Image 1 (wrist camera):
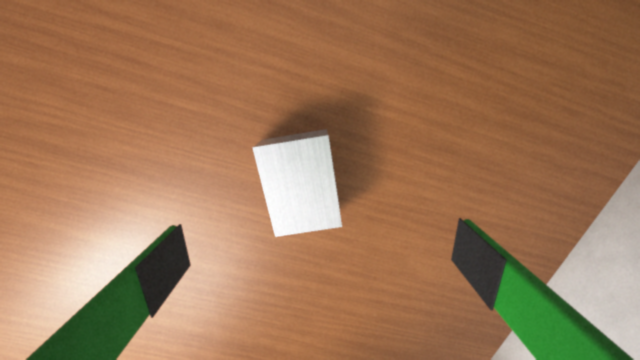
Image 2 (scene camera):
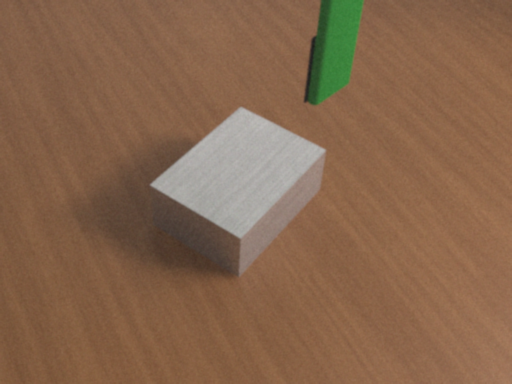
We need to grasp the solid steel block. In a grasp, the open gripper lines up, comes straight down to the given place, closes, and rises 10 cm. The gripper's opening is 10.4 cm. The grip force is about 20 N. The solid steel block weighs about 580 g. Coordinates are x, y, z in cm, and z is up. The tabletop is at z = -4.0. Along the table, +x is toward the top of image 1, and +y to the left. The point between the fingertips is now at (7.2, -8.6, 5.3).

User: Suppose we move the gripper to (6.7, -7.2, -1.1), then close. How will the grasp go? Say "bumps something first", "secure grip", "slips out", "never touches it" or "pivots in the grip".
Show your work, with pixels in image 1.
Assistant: Open fingertips: (215, 193) and (379, 190)
Their height above the table: 2.9 cm
Way in: clear.
Between the pads: nothing. They close 0.4 cm short of it.
Answer: never touches it
